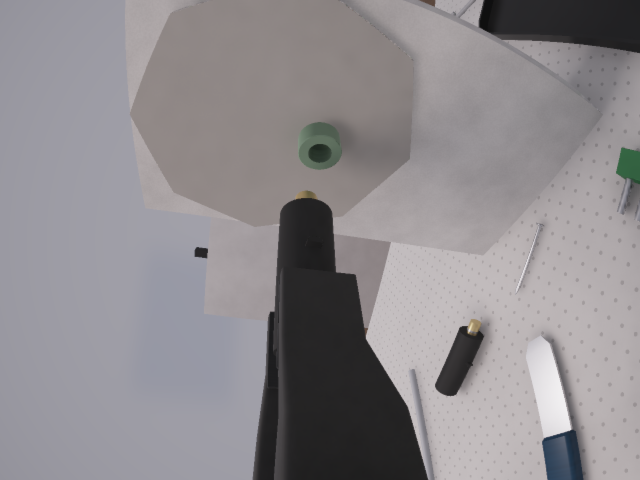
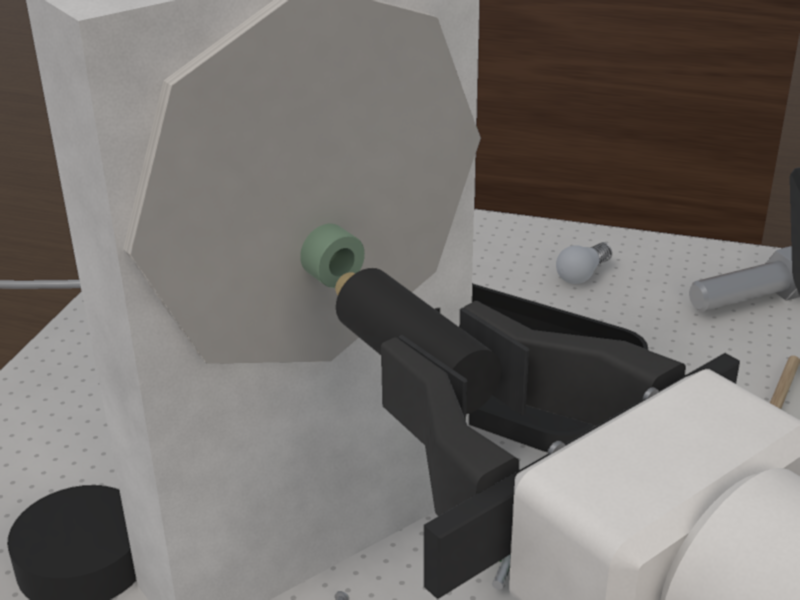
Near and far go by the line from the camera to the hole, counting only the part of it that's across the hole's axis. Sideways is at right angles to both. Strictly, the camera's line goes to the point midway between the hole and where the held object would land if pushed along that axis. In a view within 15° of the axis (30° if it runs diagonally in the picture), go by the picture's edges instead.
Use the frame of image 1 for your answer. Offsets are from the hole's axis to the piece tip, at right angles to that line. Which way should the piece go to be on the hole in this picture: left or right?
right

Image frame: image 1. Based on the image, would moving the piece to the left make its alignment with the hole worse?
Yes

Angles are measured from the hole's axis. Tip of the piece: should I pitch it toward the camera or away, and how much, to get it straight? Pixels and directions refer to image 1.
Away, 2°

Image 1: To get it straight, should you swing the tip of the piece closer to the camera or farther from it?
farther

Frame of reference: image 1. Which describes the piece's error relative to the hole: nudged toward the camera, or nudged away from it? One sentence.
It's nudged away from the camera.
